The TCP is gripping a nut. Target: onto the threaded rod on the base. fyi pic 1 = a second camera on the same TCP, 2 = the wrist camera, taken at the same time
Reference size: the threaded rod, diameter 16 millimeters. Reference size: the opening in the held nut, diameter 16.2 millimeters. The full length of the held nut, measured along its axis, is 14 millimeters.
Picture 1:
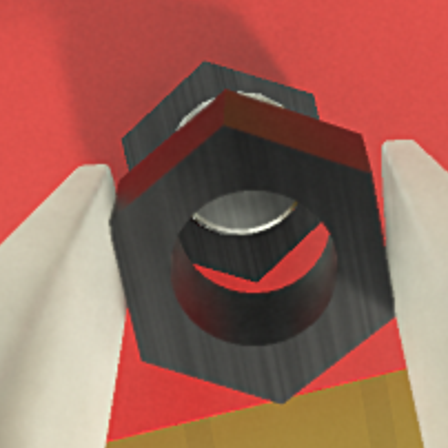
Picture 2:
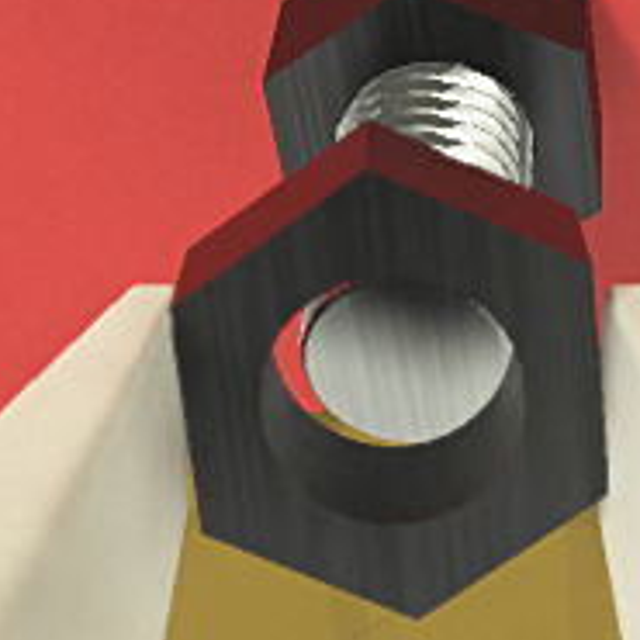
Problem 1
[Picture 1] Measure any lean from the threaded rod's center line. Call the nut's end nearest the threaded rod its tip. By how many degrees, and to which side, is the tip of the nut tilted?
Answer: 3° to the right
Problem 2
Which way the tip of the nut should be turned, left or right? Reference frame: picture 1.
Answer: It should be turned to the left.
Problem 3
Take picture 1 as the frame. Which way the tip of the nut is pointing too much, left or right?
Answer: It points too much to the right.
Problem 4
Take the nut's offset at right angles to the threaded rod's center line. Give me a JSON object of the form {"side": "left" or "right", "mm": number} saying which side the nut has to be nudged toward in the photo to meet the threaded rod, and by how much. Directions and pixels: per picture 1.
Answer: {"side": "left", "mm": 1}
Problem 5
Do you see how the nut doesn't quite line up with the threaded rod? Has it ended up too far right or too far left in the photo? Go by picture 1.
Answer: It's ended up too far right.
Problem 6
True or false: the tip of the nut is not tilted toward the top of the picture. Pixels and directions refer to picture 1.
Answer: False
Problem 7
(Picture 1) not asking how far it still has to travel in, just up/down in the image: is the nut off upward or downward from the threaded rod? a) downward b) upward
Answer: a
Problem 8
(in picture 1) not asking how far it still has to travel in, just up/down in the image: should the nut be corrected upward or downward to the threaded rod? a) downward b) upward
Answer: b
